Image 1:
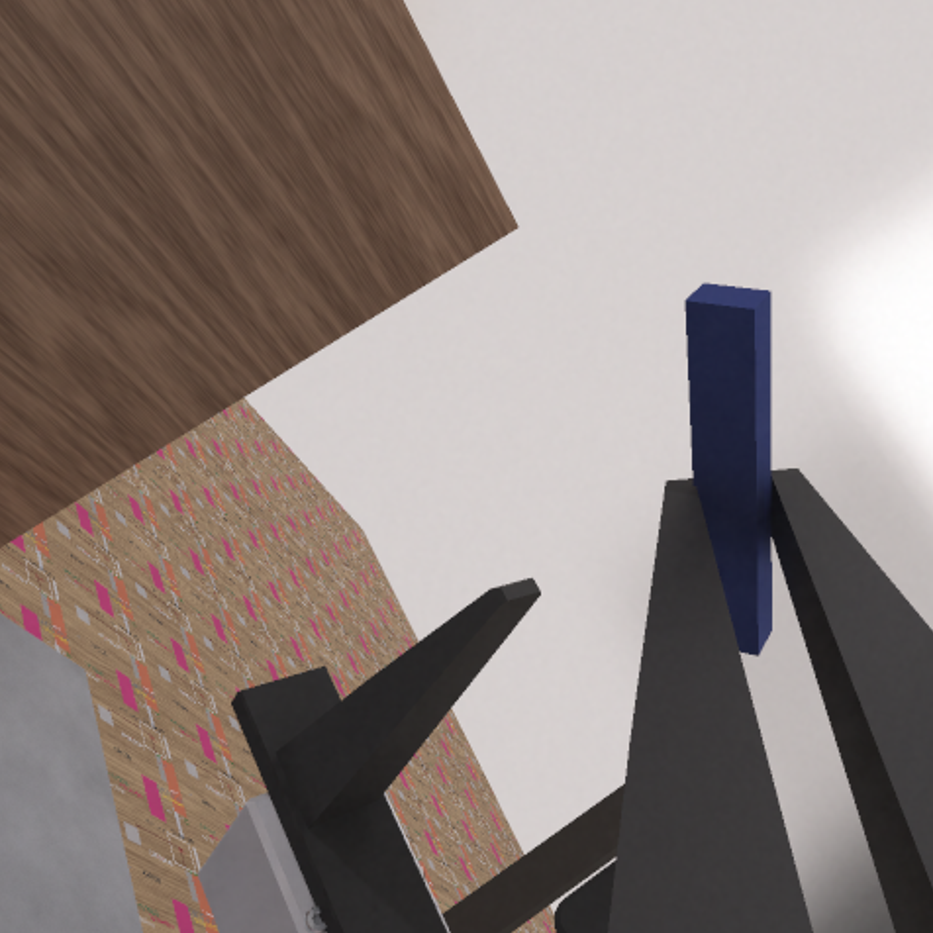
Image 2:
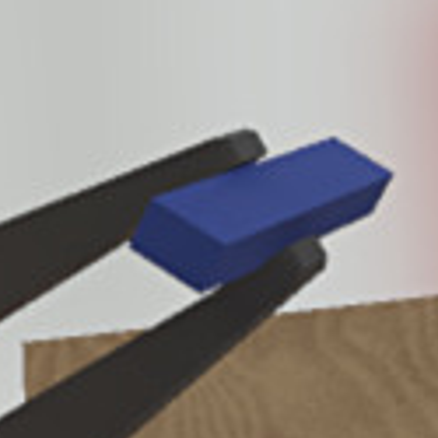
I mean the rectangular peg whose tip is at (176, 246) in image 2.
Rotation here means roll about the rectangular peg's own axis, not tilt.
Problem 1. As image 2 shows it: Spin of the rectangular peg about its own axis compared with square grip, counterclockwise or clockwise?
Counterclockwise
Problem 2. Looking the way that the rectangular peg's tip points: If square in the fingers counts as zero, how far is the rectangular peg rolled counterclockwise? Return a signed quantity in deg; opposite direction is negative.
-30
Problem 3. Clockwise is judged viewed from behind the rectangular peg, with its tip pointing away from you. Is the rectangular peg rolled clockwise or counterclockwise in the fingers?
Clockwise
